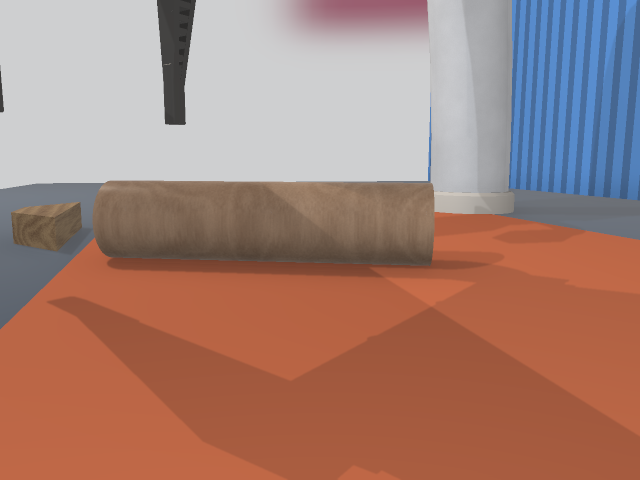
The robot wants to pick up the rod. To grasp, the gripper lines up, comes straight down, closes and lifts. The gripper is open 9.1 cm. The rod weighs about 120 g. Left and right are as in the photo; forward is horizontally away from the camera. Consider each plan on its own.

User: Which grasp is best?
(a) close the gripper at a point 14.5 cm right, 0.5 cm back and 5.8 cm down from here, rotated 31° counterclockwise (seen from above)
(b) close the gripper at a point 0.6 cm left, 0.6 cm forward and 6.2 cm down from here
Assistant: (a)

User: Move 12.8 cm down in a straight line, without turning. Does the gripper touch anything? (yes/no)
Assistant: yes

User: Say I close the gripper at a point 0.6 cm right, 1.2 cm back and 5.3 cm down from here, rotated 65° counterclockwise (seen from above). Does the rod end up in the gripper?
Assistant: No.

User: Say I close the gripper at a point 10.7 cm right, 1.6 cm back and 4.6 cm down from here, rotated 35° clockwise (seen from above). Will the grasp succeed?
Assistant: No.

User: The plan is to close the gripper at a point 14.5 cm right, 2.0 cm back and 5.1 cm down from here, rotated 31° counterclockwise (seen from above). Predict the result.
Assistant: It's held firmly, and lifts cleanly.

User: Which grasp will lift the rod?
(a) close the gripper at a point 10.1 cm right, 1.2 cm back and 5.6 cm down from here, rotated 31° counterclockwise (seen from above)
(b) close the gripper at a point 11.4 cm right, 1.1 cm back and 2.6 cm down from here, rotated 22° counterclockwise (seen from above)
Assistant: (a)

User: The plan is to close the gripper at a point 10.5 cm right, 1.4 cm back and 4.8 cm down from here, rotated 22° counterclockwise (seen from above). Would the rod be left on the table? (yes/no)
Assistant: no

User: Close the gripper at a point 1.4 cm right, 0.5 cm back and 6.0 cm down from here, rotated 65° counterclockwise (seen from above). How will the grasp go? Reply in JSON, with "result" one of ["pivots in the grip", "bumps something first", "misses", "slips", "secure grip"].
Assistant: {"result": "slips"}

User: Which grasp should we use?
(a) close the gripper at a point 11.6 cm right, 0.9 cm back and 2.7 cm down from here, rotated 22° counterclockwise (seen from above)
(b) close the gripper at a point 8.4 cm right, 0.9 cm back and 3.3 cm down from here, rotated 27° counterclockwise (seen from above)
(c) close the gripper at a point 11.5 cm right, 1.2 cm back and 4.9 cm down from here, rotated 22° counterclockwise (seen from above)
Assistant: (c)
